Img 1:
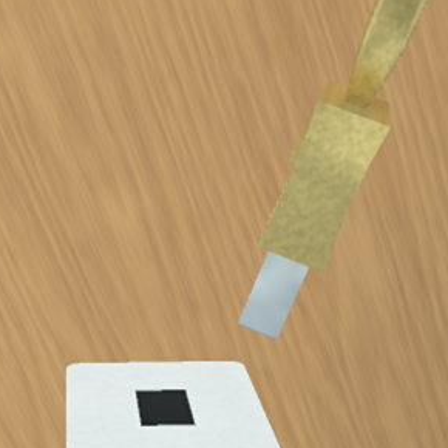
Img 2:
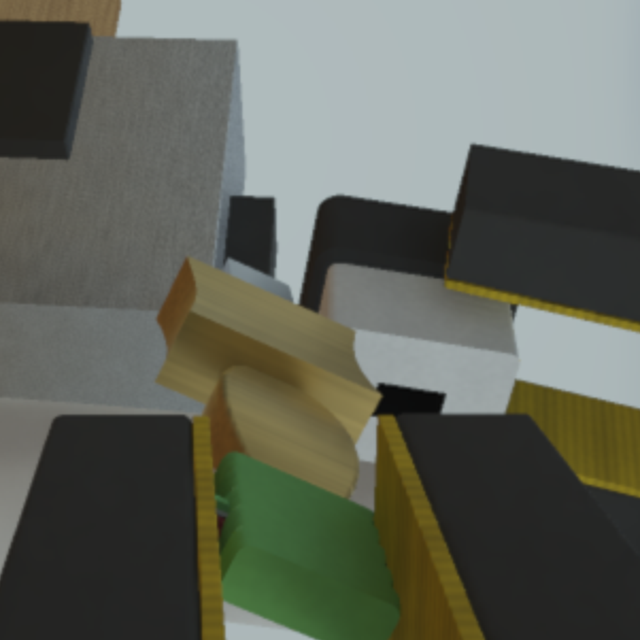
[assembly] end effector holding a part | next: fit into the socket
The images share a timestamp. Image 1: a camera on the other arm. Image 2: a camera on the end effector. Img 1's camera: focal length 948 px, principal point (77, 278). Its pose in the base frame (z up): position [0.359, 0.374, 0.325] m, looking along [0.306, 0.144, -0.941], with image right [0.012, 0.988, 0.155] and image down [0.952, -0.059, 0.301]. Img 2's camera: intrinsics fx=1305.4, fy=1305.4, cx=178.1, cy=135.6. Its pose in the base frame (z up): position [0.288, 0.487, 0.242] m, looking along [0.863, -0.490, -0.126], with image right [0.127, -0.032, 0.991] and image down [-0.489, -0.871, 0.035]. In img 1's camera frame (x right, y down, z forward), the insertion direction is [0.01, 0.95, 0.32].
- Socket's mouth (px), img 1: (164, 407)
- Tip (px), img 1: (260, 321)
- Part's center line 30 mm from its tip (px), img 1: (376, 54)
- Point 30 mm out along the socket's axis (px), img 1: (171, 66)
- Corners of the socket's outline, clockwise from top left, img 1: (134, 390), (185, 389), (195, 425), (140, 426)
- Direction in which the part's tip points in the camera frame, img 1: [-0.30, 0.88, 0.38]
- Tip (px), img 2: (249, 288)
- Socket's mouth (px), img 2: (407, 404)
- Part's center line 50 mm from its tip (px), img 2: (298, 545)
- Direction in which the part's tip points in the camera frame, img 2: [-0.01, -0.21, 0.98]
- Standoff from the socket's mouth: 0.8 mm
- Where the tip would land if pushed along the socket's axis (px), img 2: (249, 284)
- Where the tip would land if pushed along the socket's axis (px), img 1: (260, 328)
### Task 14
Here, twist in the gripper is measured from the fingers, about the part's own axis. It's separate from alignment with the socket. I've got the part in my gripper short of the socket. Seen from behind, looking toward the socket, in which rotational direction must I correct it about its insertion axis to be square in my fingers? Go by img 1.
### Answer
Counter-clockwise
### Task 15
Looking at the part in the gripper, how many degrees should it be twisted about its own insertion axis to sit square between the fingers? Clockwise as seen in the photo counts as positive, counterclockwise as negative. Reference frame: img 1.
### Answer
-25°
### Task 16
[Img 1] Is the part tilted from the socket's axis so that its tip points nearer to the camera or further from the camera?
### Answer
Further
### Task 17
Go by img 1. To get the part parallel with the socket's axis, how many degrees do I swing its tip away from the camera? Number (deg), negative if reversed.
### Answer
-2
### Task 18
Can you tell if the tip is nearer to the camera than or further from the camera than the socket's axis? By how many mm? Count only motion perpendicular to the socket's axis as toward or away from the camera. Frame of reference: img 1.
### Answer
Further, 20.4 mm
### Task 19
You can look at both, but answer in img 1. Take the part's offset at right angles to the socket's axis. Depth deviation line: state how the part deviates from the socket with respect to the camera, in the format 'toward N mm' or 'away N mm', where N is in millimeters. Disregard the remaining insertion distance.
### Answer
away 20.4 mm
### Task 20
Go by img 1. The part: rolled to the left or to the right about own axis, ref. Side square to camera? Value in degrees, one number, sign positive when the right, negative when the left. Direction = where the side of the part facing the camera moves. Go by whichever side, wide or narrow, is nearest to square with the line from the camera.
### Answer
2
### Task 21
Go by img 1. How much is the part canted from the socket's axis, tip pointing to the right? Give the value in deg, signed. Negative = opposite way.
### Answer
-19
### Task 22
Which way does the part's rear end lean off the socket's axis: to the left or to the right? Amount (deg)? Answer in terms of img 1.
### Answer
Right, 19°
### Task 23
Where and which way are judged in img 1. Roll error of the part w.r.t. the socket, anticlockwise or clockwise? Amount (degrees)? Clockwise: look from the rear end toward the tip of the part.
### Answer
Clockwise, 18°
